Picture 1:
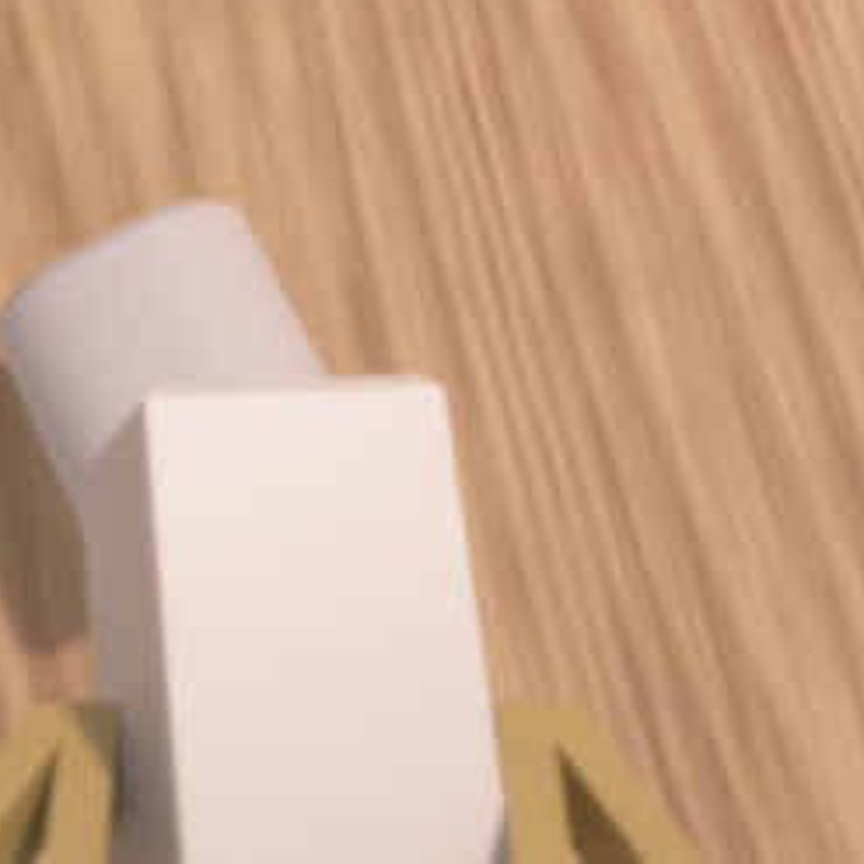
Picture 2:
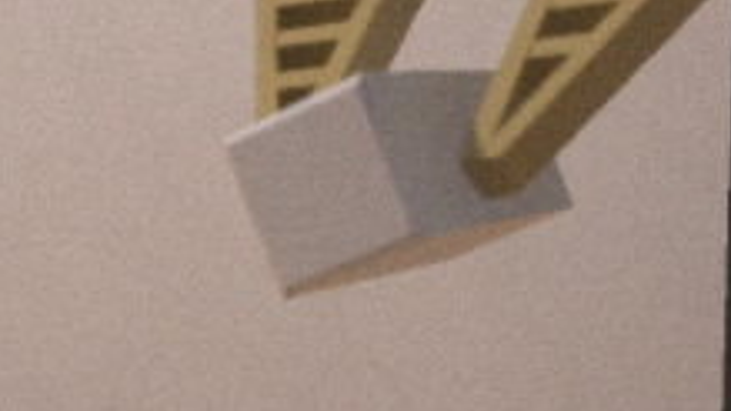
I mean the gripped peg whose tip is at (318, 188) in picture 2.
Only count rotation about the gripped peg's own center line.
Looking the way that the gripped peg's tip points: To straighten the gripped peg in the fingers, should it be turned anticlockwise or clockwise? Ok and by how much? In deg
anticlockwise, 17°
